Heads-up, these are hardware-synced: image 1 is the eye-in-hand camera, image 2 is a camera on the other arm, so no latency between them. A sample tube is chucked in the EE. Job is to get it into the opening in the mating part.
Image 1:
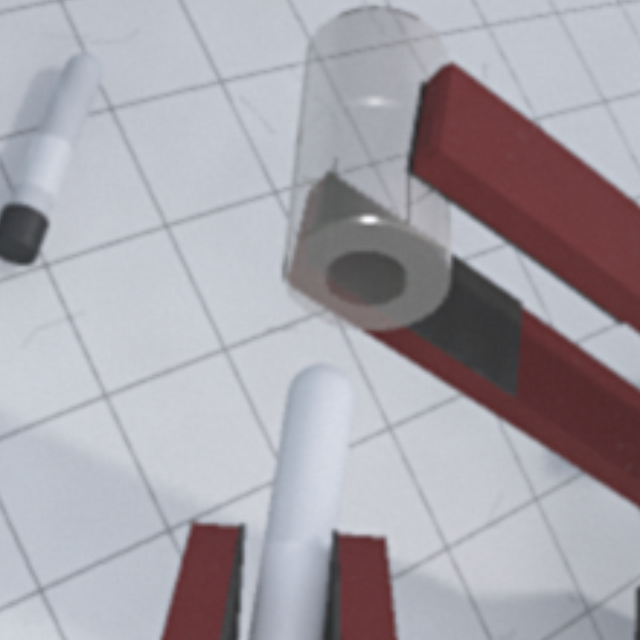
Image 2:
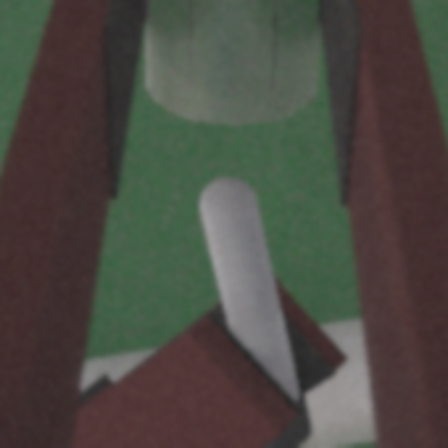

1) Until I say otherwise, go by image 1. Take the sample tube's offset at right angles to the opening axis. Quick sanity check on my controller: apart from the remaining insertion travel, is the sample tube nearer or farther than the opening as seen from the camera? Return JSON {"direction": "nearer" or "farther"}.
{"direction": "nearer"}

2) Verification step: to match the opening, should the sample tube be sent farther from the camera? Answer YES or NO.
YES

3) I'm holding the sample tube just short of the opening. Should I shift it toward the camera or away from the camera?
I should shift it away from the camera.

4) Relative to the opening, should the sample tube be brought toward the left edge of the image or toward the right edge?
It should be brought toward the right edge.

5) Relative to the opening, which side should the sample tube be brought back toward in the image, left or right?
Right

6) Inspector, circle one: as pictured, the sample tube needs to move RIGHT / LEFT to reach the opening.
Right

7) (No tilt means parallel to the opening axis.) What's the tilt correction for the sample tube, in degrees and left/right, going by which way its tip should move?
4° left

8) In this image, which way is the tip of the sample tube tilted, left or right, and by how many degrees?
Right, 4 degrees

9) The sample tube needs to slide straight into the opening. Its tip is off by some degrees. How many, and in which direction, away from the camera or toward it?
12 degrees, toward the camera.

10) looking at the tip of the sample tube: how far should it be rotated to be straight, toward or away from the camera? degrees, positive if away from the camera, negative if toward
+12°
